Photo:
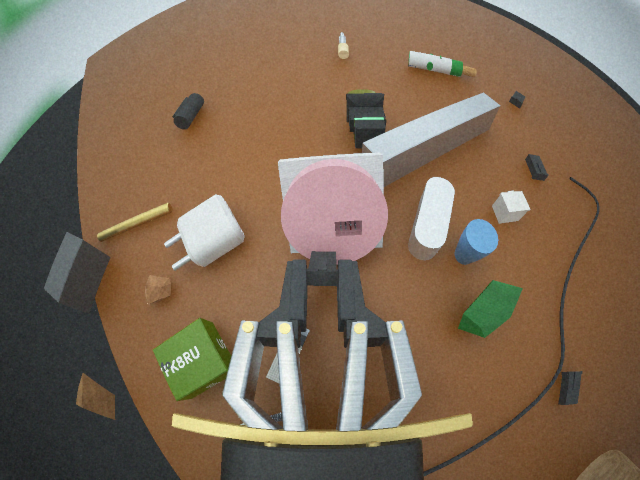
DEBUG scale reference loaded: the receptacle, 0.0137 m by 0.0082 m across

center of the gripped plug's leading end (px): [323, 257]
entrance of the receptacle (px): [348, 228]
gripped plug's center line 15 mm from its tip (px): [322, 271]
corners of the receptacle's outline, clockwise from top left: [334, 222], [361, 220], [362, 234], [335, 236]
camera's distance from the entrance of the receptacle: 13.8 cm
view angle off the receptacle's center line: 26°
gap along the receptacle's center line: 1 mm
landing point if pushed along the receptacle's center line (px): [323, 256]
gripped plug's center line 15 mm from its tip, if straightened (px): [323, 273]
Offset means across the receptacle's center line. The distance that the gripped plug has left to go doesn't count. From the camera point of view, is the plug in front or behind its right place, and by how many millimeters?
Behind, 16 mm
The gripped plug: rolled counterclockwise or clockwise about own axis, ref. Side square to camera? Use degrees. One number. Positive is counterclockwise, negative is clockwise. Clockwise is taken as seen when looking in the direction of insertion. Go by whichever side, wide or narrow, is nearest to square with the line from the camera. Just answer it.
4
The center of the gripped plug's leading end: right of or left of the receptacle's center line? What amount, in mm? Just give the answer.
14 mm left
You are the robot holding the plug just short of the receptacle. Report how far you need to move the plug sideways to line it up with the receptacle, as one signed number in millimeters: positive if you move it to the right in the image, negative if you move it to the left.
+14 mm
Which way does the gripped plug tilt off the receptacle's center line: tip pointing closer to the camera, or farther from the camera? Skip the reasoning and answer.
farther
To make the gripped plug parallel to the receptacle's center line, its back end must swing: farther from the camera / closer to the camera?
farther
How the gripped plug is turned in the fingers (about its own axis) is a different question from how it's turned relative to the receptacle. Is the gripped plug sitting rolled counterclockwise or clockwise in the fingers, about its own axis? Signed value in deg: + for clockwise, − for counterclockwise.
0
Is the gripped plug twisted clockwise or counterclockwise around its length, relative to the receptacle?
clockwise
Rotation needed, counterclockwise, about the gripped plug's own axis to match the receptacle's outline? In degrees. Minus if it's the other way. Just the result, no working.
5
